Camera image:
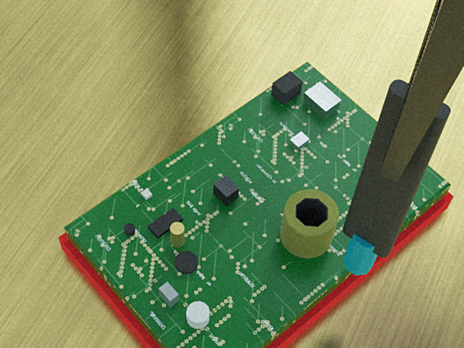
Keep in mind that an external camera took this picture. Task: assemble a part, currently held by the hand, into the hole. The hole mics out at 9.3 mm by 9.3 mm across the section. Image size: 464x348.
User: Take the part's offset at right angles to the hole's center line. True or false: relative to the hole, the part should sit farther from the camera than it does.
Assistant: True
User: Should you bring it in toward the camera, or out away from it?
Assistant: Out away from it
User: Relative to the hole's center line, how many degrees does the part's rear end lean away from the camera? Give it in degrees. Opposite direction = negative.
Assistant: 2
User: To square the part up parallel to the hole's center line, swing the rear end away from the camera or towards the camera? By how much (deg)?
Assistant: Towards, 2°
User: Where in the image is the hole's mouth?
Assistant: [311, 212]
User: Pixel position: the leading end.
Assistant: [357, 263]
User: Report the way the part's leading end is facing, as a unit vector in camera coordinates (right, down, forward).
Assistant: [-0.05, 0.57, 0.82]
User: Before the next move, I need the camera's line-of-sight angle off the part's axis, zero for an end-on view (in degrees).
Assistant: 31°
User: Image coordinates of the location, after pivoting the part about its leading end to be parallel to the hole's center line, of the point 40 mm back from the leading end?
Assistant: [385, 192]
